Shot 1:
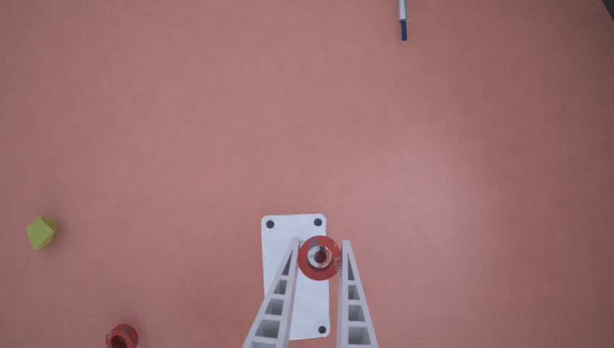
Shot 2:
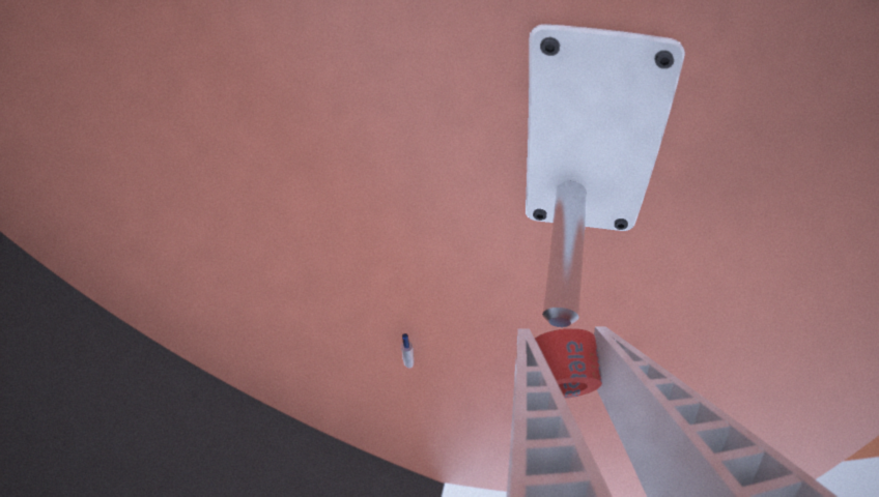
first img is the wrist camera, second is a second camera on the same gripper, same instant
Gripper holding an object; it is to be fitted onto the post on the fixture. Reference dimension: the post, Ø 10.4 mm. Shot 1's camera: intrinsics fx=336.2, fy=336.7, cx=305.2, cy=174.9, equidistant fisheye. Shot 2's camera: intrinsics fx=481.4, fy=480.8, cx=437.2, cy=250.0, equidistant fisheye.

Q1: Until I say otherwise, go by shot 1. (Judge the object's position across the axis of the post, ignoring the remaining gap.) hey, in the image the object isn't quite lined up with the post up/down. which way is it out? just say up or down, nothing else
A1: up

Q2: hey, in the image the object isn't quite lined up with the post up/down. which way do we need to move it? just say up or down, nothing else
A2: down

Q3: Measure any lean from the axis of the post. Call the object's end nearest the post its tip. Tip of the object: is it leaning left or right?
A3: Right.

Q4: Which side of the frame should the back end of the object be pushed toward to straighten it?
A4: Right
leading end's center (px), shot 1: (319, 255)
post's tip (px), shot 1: (320, 257)
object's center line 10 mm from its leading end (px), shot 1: (319, 258)
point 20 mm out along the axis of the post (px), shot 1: (330, 262)
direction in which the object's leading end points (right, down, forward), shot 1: [0.05, 0.13, 0.99]
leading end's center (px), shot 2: (561, 342)
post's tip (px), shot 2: (559, 322)
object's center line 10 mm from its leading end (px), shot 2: (565, 376)
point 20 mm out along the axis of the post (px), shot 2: (551, 390)
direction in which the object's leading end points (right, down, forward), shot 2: [0.00, -0.83, 0.56]
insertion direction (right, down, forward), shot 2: [0.22, -0.82, 0.53]
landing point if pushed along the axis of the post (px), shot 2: (563, 325)
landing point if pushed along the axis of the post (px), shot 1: (317, 254)
